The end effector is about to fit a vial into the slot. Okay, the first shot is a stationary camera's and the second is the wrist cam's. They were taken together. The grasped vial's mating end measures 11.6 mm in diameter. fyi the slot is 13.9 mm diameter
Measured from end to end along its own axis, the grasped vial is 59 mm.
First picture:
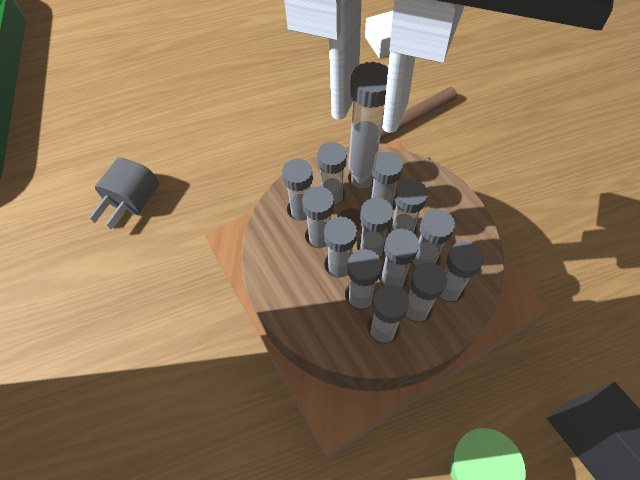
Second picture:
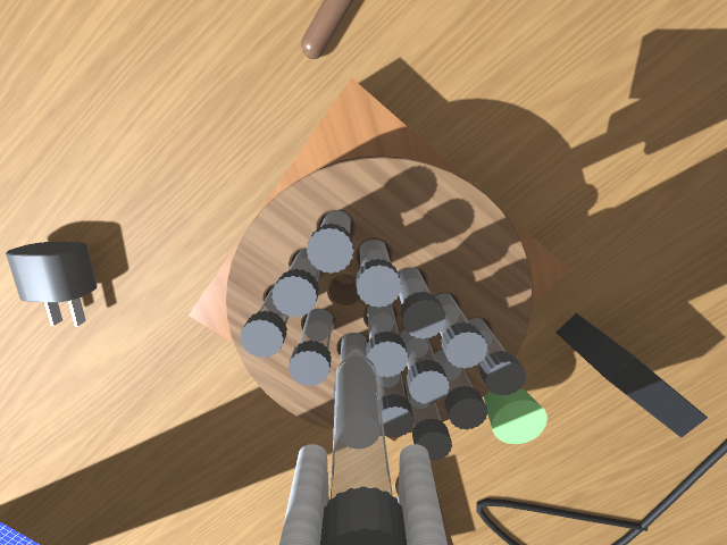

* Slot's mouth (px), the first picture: (351, 218)
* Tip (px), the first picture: (360, 180)
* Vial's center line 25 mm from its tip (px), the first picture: (364, 144)
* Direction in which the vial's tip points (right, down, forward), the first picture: [0.00, 0.48, 0.88]
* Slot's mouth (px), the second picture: (345, 291)
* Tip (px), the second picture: (355, 353)
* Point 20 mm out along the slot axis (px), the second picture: (343, 312)
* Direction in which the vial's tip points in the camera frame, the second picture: [-0.05, -0.33, 0.94]
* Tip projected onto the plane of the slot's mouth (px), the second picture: (355, 300)
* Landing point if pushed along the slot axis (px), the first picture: (356, 227)

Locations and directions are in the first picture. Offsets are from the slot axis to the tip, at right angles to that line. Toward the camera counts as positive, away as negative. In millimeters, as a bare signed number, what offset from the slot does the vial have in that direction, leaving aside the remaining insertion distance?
5

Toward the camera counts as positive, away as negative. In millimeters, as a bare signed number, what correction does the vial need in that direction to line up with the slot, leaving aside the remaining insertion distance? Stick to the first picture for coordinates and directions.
-5

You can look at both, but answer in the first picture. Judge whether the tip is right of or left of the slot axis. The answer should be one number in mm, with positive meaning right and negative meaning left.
3

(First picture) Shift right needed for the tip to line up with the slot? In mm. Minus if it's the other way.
-3

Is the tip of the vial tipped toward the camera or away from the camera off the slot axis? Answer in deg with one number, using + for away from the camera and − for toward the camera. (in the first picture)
0

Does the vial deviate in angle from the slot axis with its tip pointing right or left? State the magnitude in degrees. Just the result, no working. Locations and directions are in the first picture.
1° left
